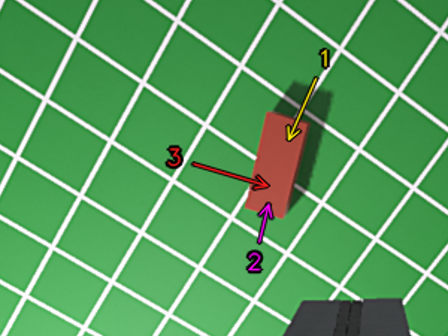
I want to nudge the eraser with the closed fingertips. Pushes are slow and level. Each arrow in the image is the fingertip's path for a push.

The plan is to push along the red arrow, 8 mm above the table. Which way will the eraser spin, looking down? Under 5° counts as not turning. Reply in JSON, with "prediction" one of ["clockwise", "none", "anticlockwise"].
{"prediction": "anticlockwise"}

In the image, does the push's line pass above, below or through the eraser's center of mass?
Below it

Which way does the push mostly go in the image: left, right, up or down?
right

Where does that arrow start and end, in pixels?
From [193, 163] to [267, 185]
